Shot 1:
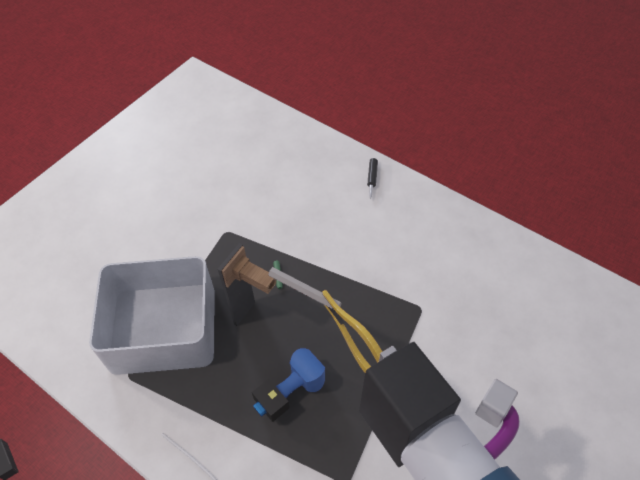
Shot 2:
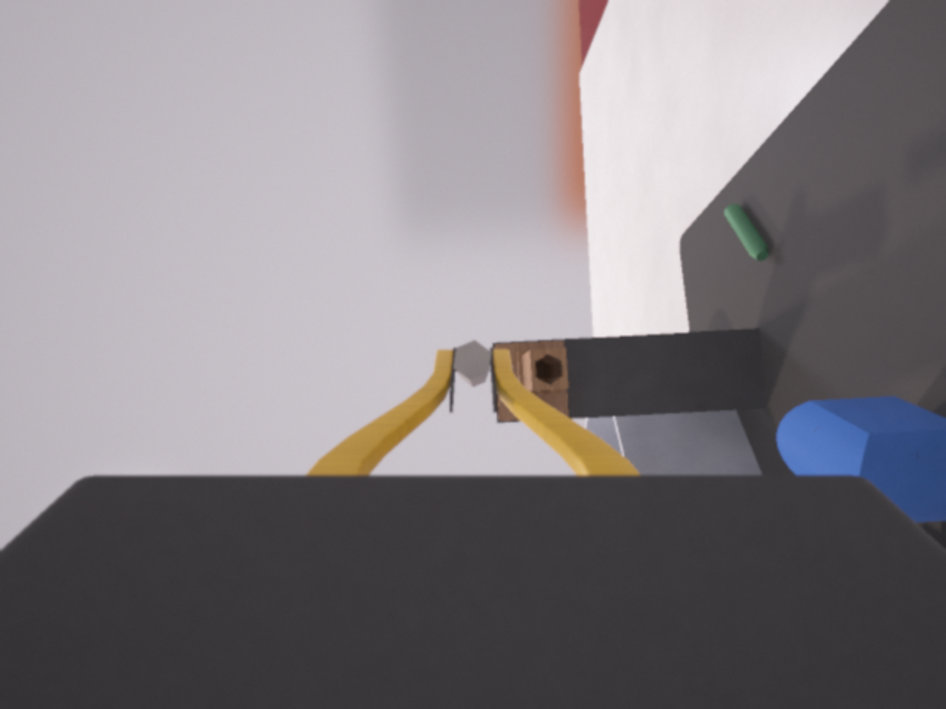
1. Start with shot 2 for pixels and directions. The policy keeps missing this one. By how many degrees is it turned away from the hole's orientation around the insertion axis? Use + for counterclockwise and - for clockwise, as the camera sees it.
-10°
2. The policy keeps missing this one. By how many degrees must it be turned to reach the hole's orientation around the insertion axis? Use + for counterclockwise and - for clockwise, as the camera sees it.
10°
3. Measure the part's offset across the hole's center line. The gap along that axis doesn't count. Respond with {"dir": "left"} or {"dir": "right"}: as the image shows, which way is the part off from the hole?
{"dir": "left"}
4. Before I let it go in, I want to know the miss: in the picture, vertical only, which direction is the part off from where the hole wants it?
Down
